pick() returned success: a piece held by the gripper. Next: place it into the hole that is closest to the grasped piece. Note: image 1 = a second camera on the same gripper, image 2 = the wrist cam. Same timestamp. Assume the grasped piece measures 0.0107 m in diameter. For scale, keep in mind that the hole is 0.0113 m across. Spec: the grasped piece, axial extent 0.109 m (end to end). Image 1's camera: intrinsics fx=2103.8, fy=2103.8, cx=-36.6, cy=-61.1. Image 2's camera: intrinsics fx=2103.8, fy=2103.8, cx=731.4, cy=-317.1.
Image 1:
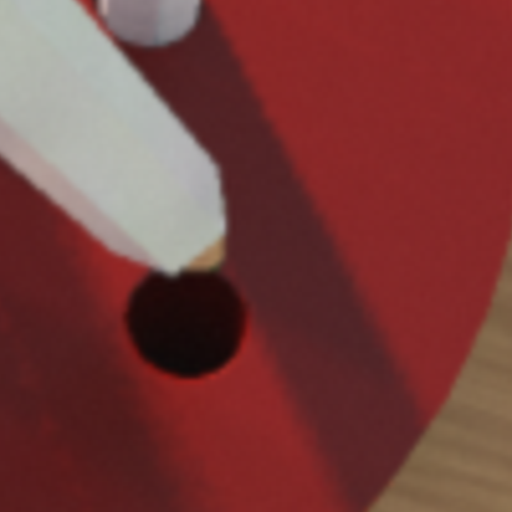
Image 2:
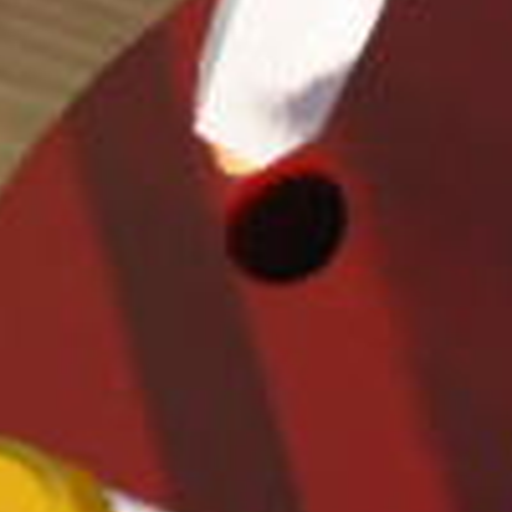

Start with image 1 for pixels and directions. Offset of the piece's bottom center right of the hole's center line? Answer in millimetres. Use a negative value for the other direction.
+1.1
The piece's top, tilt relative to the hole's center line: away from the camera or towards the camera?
towards
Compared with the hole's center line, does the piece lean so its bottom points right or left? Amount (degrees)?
16° right
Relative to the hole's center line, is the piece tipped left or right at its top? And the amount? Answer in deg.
16° left
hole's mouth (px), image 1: (187, 319)
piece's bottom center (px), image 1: (217, 262)
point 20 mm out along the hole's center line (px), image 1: (206, 251)
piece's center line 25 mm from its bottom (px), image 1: (143, 188)
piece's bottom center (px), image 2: (230, 172)
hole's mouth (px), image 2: (284, 219)
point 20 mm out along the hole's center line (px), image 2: (236, 165)
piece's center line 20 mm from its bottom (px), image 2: (262, 92)
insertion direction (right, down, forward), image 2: [0.01, 0.46, 0.89]
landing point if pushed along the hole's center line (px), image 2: (271, 219)
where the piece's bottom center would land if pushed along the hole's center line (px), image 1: (199, 320)
